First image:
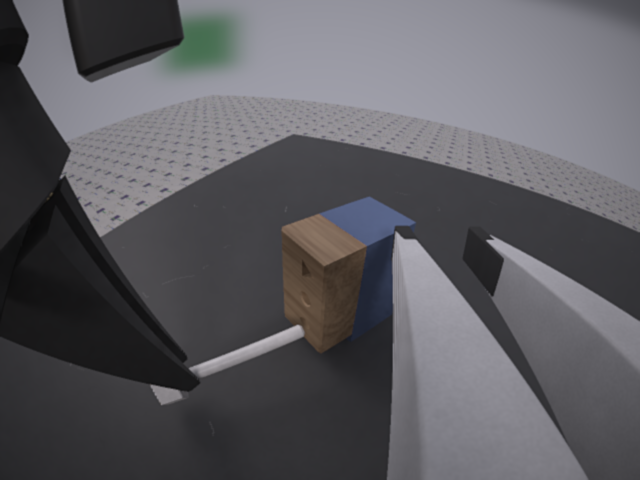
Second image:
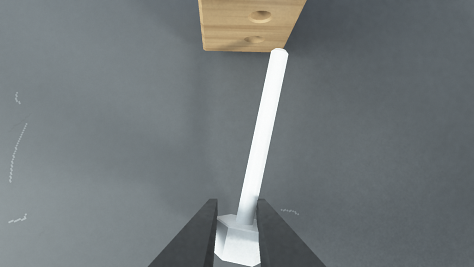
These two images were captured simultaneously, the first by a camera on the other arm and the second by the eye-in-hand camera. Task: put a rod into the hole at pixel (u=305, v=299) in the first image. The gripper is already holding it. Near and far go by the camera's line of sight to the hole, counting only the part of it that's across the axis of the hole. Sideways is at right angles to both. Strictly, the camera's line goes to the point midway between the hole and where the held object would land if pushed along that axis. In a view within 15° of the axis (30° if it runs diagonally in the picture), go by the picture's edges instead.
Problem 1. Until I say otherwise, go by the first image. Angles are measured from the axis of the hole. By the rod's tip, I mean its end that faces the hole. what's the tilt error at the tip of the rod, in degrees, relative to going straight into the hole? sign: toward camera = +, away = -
+13.3°
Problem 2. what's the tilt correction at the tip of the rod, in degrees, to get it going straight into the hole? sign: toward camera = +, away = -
-13.3°
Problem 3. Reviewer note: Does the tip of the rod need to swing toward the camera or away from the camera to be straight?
The tip needs to swing 13.3° away from the camera.
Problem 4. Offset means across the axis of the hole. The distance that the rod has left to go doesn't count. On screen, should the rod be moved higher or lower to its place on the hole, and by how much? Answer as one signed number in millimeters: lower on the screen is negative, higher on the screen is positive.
+13 mm
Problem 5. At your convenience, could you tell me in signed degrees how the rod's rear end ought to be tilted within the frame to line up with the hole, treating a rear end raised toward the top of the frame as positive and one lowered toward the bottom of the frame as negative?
-4.4°
